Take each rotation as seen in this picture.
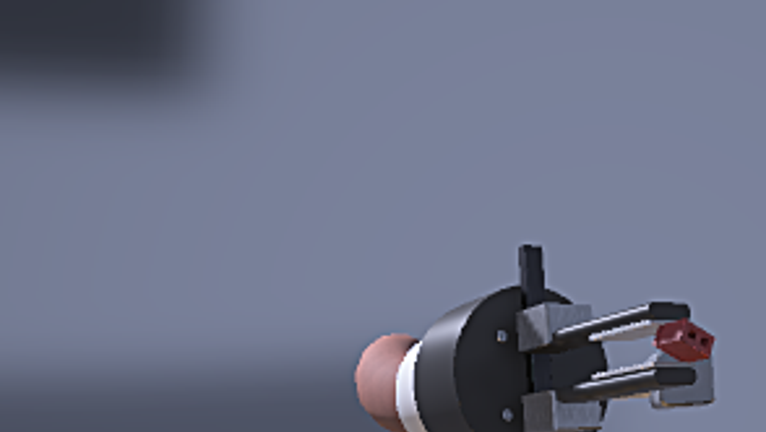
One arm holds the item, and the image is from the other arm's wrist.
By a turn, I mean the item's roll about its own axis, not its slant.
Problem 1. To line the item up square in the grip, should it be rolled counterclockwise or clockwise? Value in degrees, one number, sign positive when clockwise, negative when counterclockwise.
-26
